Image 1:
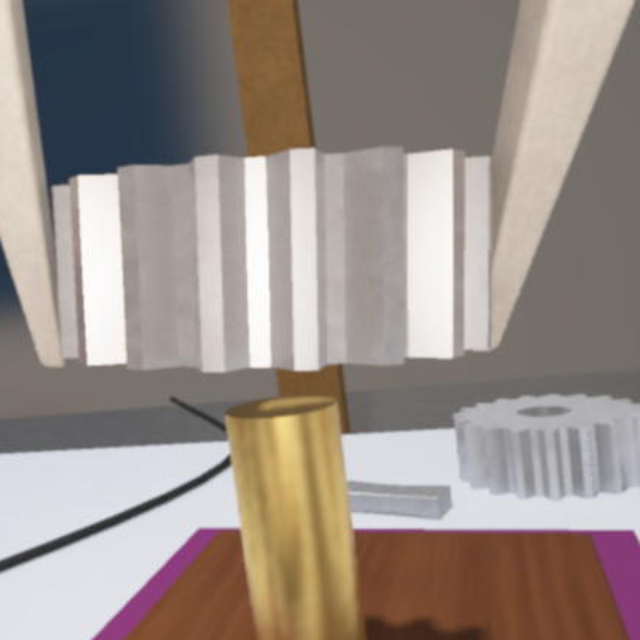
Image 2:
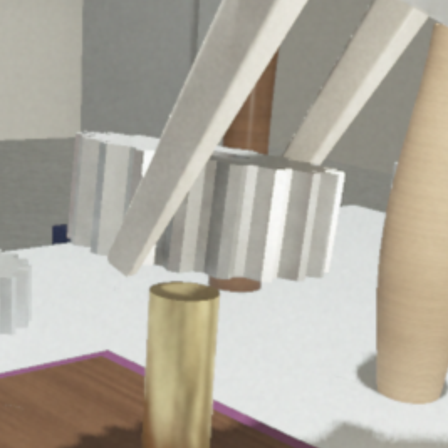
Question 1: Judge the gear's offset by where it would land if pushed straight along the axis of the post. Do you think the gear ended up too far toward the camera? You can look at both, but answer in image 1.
Yes
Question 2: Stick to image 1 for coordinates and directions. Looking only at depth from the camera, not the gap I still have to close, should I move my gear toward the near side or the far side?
Toward the far side.
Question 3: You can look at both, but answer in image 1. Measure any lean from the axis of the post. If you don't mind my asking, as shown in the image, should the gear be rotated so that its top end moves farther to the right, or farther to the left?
Its top end should move 6.0° farther to the left.
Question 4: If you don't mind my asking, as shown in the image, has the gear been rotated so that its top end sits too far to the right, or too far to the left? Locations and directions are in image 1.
Its top end sits 6.0° too far to the right.
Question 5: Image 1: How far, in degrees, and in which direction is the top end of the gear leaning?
6.0° to the right
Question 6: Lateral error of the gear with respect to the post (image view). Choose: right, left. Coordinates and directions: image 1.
Left
